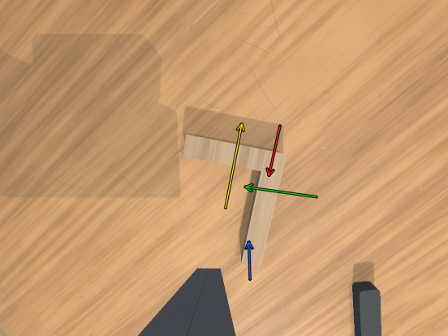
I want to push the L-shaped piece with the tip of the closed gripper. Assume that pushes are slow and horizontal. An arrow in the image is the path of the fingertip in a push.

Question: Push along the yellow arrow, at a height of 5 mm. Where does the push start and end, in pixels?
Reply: From (225, 208) to (241, 124)

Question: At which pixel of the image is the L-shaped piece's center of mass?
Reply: (247, 187)

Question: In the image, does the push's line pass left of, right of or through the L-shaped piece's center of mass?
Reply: Left of it

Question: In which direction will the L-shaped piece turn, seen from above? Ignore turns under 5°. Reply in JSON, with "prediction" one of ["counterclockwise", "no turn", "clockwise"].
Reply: {"prediction": "clockwise"}
